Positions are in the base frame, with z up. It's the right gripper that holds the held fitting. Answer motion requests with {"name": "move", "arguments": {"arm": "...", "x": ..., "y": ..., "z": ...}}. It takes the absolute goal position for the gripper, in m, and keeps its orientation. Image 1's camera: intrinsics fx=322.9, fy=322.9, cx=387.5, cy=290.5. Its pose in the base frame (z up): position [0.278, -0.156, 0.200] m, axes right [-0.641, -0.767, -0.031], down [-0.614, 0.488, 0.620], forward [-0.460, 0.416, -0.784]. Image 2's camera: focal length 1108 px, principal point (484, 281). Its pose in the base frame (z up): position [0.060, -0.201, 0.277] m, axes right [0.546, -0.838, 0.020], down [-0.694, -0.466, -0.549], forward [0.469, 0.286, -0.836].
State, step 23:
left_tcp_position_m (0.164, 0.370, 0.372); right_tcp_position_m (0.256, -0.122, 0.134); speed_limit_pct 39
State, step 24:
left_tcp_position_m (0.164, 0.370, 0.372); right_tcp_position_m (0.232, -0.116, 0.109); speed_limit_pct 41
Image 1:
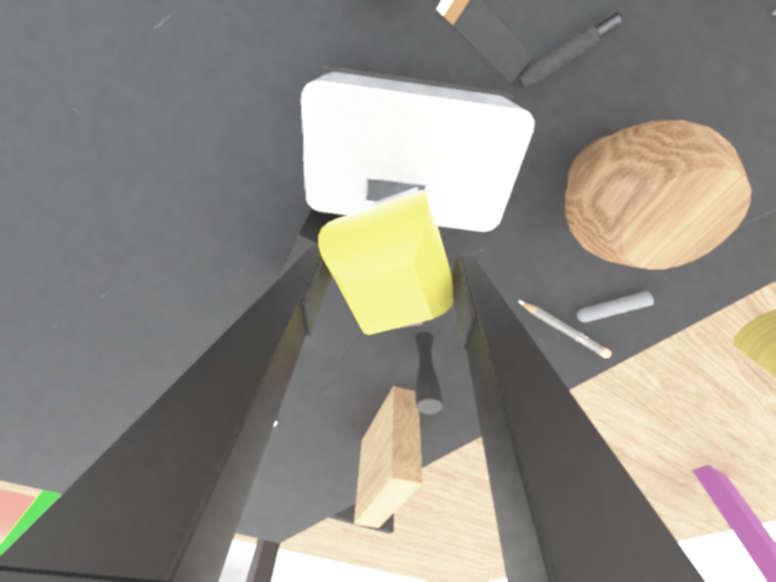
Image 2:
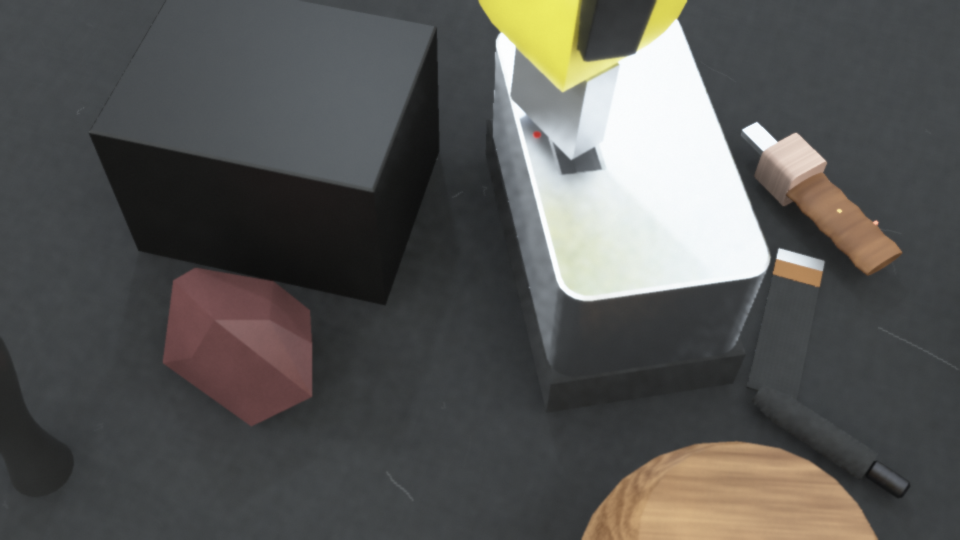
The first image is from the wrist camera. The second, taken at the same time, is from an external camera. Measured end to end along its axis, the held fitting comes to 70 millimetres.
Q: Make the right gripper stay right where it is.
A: {"name": "move", "arguments": {"arm": "right", "x": 0.232, "y": -0.116, "z": 0.109}}
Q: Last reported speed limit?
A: 41%
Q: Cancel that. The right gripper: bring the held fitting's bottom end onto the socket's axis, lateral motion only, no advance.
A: {"name": "move", "arguments": {"arm": "right", "x": 0.235, "y": -0.119, "z": 0.109}}
